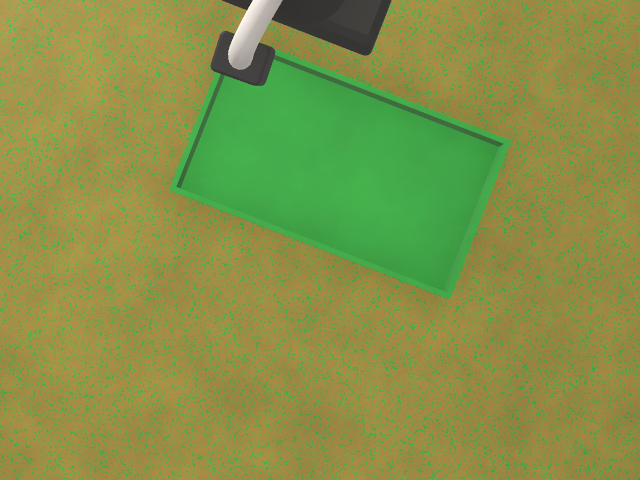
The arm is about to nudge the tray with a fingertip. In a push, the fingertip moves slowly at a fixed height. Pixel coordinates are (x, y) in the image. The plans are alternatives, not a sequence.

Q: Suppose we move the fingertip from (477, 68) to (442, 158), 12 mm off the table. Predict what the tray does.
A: It slides, and turns clockwise by about 10° (seen from above).

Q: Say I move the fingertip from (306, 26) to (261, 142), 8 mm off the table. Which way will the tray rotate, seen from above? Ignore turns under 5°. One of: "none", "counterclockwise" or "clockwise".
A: counterclockwise

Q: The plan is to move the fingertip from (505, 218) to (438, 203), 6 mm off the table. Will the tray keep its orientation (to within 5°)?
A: Yes.

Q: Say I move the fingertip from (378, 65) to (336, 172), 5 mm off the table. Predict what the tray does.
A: It slides along with almost no turn.

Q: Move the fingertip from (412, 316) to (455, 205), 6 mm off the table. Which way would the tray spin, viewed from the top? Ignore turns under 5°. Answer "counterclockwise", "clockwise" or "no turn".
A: counterclockwise

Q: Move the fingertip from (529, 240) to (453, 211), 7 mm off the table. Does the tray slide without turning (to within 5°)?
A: Yes.
